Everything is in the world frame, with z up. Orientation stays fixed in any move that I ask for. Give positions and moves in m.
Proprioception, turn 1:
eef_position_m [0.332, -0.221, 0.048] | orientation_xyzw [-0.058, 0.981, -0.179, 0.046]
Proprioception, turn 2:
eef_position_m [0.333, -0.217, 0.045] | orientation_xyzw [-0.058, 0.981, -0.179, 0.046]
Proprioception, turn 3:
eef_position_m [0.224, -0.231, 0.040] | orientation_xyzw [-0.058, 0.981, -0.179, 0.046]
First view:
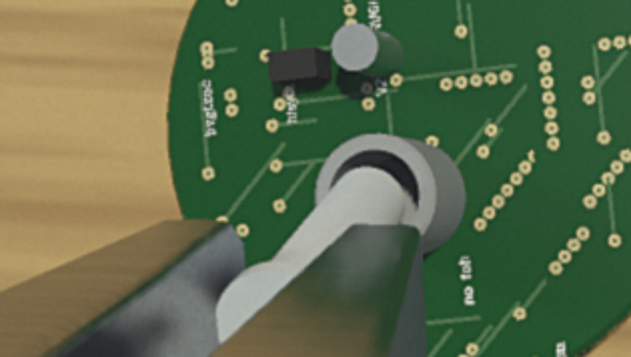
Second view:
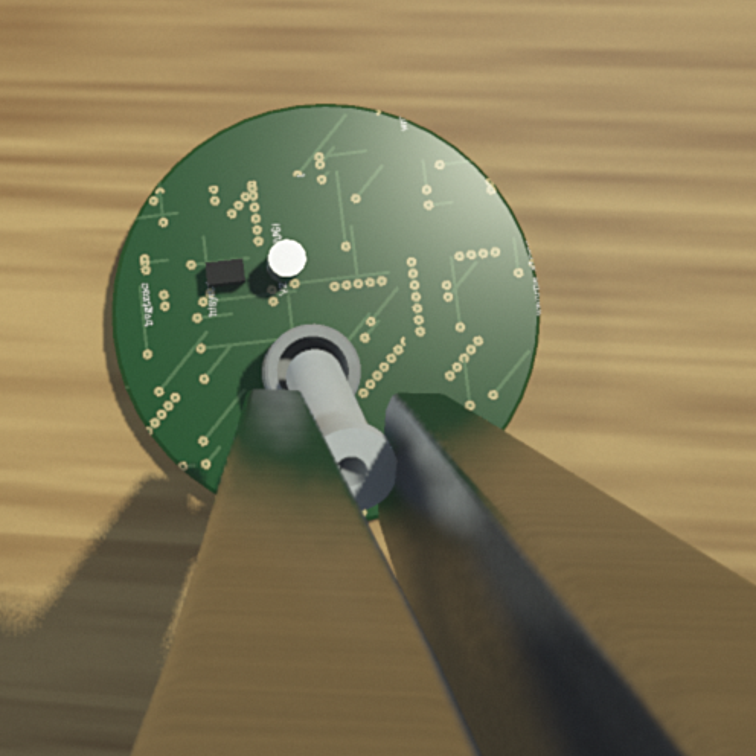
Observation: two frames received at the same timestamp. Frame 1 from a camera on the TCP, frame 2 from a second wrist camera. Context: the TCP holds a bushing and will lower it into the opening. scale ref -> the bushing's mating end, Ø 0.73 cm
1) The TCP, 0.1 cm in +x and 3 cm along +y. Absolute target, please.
[0.225, -0.201, 0.040]
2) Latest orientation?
[-0.058, 0.981, -0.179, 0.046]
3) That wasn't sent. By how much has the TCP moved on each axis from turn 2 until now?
[-0.109, -0.014, -0.005]
